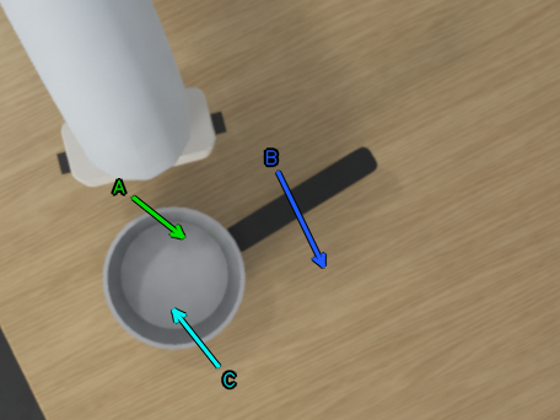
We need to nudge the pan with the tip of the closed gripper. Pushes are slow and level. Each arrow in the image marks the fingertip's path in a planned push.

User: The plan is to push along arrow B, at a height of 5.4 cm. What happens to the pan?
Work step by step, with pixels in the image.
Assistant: The push goes from (278, 172) to (323, 265).
In the image, it goes mostly down.
The center of mass is at (184, 270).
The push's line passes right of the center of mass.
Pushing down, right of the center of mass, turns it clockwise.
Answer: It slides, and turns clockwise by about 35° (seen from above).
